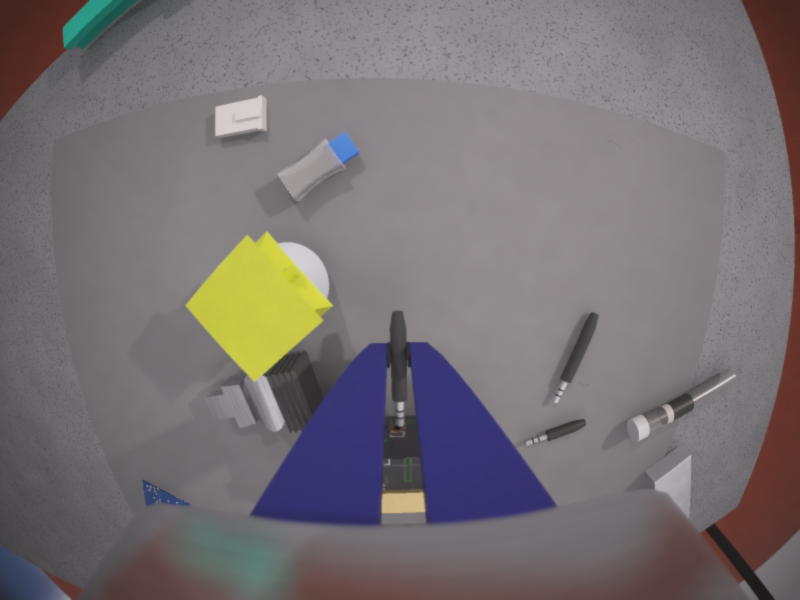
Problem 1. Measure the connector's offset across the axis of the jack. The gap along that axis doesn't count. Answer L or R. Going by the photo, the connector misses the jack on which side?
R

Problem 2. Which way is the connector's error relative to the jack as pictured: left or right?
Right

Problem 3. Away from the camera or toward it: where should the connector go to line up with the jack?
Away from it

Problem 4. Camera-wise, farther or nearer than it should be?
Nearer
